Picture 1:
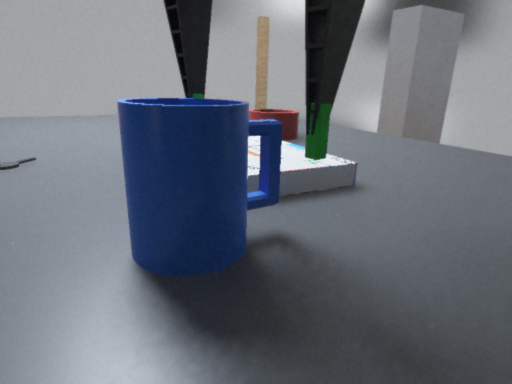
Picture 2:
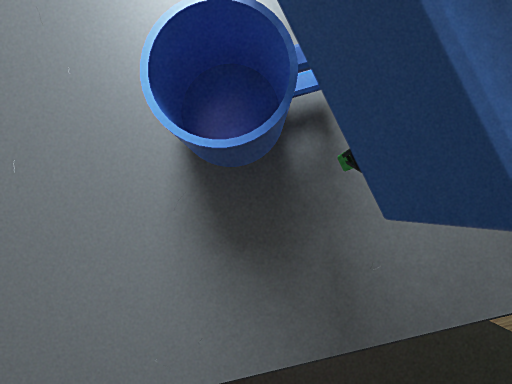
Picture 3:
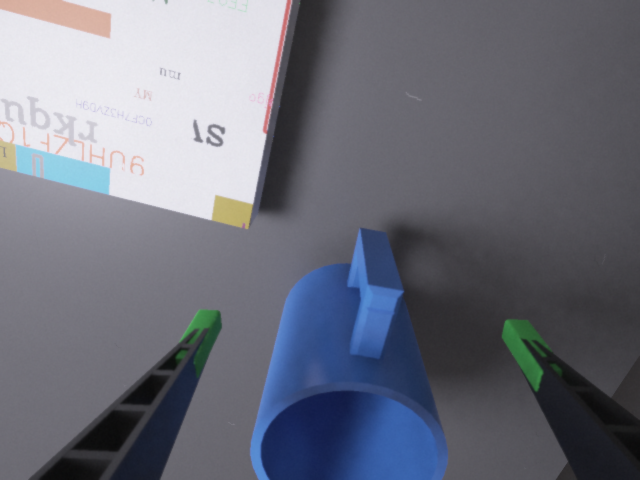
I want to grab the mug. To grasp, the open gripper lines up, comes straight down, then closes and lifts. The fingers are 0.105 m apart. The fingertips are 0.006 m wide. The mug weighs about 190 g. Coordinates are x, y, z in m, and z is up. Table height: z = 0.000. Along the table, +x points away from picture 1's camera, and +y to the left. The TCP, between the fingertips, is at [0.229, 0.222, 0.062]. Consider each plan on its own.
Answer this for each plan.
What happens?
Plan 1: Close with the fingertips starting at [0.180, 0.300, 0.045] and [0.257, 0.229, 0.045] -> It's held firmly, and lifts cleanly.
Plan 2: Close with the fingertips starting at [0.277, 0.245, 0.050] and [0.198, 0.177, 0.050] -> It's held firmly, and lifts cleanly.
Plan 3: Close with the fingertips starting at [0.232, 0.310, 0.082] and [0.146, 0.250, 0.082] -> It slips out as the fingers close.
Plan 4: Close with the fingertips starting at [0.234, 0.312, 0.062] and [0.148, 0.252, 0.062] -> It slips out as the fingers close.
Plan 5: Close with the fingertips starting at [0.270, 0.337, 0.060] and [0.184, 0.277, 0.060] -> A finger hits the mug on the way in.
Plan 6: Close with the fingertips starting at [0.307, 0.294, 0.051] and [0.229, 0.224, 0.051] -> A finger hits the mug on the way in.
